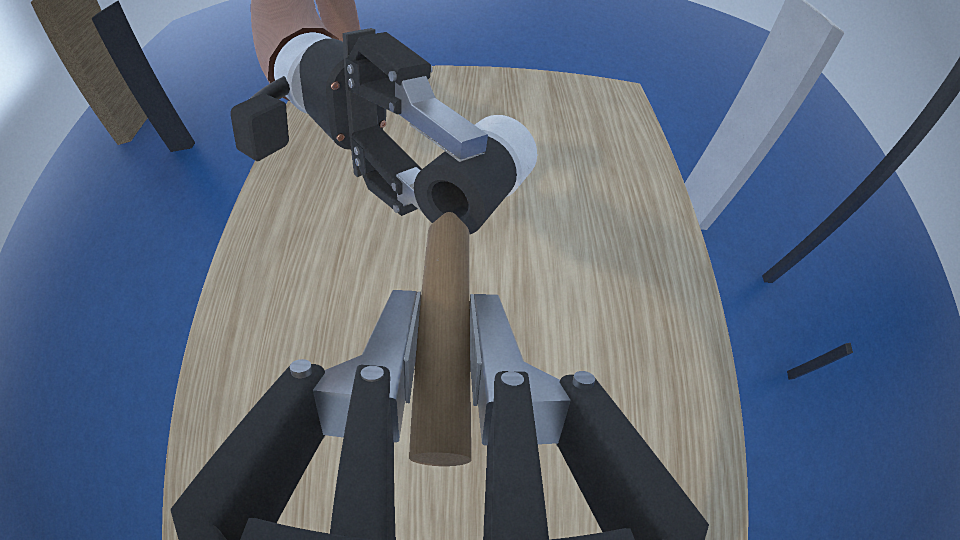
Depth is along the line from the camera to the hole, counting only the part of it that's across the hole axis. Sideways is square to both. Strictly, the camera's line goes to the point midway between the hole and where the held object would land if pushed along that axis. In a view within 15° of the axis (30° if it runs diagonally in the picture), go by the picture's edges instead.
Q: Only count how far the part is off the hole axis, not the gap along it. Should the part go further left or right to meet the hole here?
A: left

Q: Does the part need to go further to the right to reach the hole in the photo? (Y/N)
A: N

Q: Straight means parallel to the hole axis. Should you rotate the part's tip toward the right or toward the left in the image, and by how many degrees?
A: Toward the right, 24°
